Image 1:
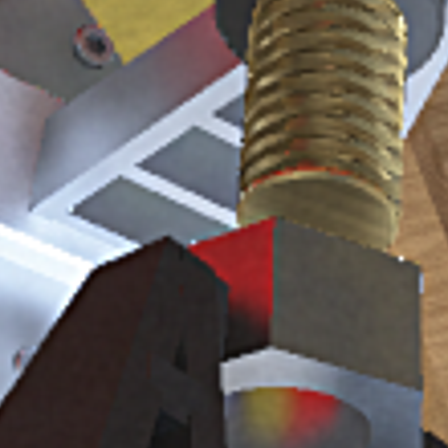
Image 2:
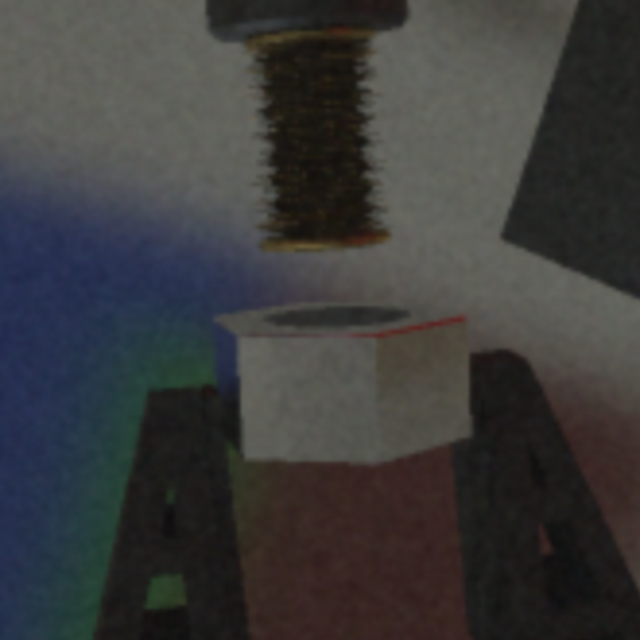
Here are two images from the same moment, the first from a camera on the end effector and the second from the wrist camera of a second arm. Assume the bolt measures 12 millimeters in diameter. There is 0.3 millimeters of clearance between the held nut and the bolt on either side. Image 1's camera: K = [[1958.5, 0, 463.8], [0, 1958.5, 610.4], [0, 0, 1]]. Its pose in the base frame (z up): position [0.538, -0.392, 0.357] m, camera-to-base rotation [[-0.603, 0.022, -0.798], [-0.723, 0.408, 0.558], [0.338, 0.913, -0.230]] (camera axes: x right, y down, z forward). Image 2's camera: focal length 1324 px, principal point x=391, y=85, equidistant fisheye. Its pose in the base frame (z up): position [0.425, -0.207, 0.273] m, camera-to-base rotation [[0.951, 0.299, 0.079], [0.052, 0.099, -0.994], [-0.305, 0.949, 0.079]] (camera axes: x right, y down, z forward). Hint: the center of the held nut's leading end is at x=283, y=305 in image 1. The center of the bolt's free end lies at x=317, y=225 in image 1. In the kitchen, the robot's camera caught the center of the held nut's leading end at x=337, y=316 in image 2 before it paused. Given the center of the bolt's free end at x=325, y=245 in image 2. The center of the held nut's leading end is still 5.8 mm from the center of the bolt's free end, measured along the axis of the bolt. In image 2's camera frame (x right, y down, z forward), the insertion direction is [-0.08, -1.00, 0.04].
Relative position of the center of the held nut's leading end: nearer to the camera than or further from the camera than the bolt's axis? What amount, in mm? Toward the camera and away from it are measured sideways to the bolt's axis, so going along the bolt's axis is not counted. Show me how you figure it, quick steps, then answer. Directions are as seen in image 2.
Image 2: leading end at x=337, y=316, bolt at x=325, y=245
Image 1: leading end at x=283, y=305, bolt at x=317, y=225
Let g be the gap along the axis, d the offset away from image 2's camera, and s the offset to the right in image 2
s ≈ 0.5 mm
In image 2 it looks 6.0 mm out along the axis: 1.0 g - 0.08 d = 6.0
In image 1 it looks -2.1 mm across the axis (right is positive): 0.66 d - 0.75 s = -2.1
Solving: g = 5.8 mm, d = -2.6 mm
Answer: Nearer, 2.6 mm
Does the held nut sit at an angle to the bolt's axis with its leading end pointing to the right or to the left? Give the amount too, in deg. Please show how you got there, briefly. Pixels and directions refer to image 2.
Leading end at x=337, y=316
10 mm back along its center line: x=341, y=431
If it were straight, that would be at x=346, y=431
The difference has a component of 5.0 px to the left
At about 11.76 px/mm, that's 5.0 / 11.76 = 0.4 mm
Its back end leans asin(0.4 / 10) = 2° that way, so its leading end points to the right
Answer: Right, 2°
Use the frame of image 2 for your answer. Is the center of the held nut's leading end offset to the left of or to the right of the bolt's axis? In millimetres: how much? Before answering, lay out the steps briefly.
Leading end at x=337, y=316, bolt at x=325, y=245
Gap along the axis ≈ 5.8 mm
Pushed straight on, it lands at x=331, y=247
Its miss has a component of 6.2 px to the right
Scale that way ≈ 11.77 px/mm
Offset = 6.2 / 11.77 = 0.5 mm
Answer: Right, 0.5 mm
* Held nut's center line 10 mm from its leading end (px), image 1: x=280, y=430
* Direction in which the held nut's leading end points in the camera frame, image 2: [-0.03, -1.00, 0.04]
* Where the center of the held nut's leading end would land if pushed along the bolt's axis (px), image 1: x=287, y=236
